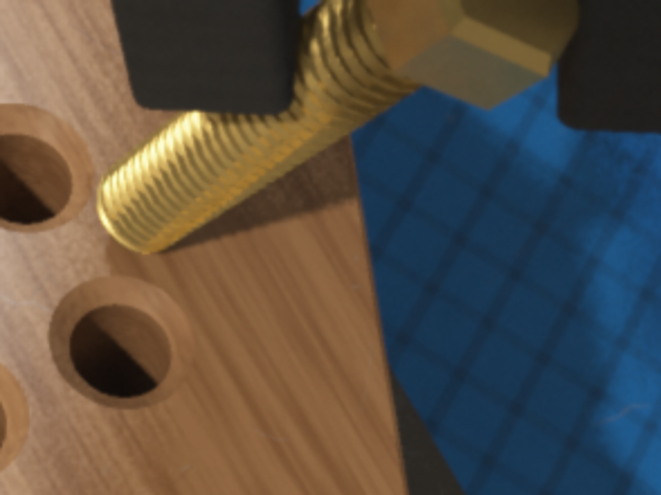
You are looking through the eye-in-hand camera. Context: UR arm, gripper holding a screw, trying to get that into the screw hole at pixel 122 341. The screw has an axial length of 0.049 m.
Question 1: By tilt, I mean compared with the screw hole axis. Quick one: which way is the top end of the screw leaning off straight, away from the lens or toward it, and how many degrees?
Toward the lens, 6°
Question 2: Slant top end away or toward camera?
away
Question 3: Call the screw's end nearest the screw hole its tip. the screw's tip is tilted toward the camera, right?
no
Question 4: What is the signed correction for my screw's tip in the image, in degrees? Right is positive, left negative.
21°
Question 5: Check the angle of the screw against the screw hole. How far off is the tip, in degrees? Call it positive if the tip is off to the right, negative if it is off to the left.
-21°
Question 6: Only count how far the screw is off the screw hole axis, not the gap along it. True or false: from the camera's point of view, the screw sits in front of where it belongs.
False
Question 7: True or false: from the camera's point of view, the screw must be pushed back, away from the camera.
False
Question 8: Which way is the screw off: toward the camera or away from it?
Away from the camera, 11.0 mm.
